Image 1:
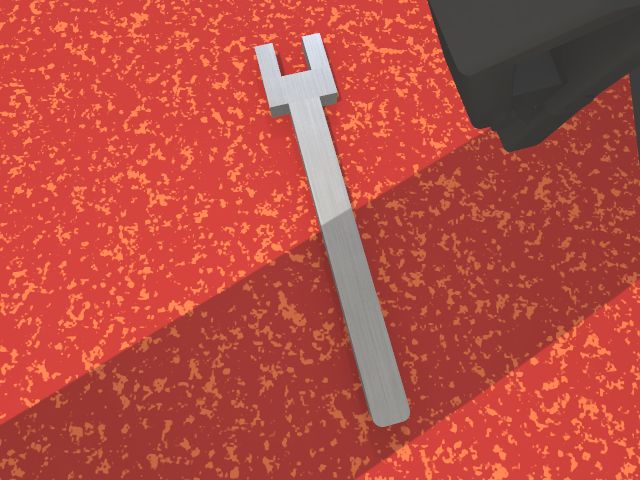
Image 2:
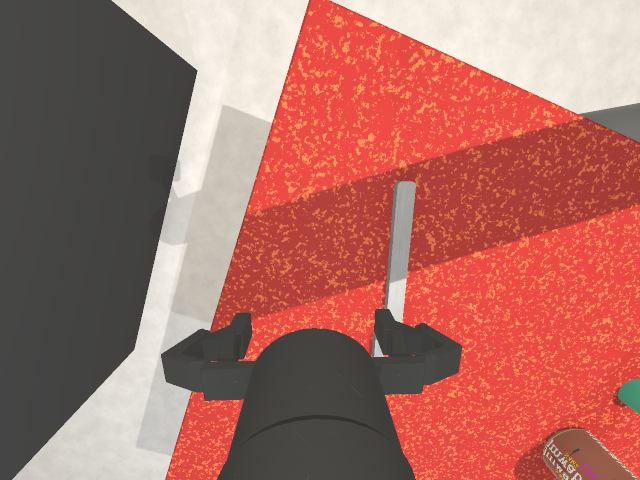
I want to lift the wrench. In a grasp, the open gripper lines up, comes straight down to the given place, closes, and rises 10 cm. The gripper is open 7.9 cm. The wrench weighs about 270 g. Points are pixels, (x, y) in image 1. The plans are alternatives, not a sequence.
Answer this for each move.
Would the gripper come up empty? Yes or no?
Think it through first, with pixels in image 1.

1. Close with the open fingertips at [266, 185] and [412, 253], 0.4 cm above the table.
Way in: clear.
The fingers overlap it by 0.6 cm from their tips.
Width at the pads: 3.3 cm
Once gripped, the pads press on it head-on.
Weight: about 270 g
Center of mass: [328, 194], 1.2 cm horizontally from the middle of where it's gripped
The pads can hold that.
Answer: No

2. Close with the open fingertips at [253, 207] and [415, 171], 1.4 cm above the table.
Way in: clear.
Between the pads: nothing. They close 0.4 cm short of it.
Answer: Yes

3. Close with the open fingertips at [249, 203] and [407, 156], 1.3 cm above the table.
Way in: clear.
Between the pads: nothing. They close 0.4 cm short of it.
Answer: Yes

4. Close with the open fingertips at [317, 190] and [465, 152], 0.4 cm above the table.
Way in: a finger hits the wrench at [318, 203].
Answer: Yes
